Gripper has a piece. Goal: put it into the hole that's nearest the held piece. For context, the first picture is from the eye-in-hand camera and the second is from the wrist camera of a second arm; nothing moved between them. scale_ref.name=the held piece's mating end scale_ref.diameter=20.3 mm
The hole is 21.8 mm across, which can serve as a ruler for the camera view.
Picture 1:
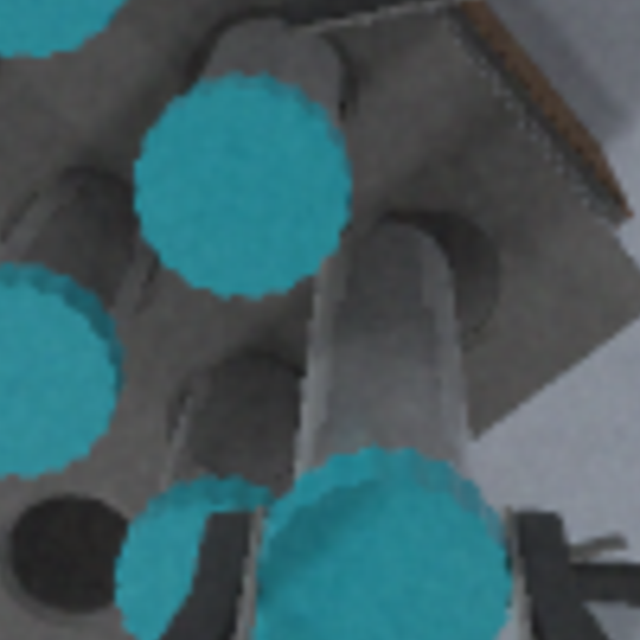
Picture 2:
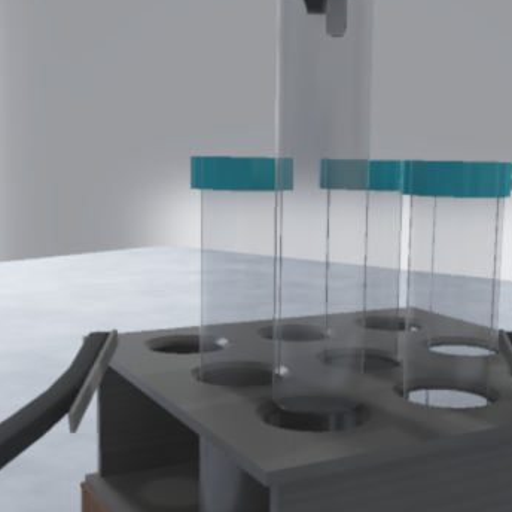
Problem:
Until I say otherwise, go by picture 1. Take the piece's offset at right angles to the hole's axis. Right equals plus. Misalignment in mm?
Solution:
-7.1 mm

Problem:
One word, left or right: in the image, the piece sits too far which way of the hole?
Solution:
left

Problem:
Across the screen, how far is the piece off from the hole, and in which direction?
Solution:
7.1 mm to the left
